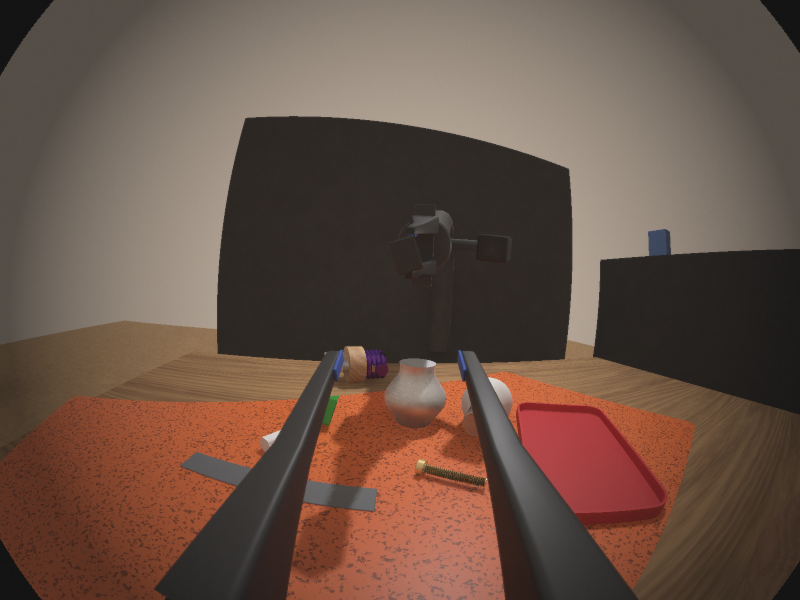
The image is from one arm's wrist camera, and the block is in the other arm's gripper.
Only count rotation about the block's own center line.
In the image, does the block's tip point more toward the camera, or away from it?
toward
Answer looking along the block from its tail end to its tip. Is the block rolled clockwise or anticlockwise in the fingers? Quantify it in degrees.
19.9° clockwise
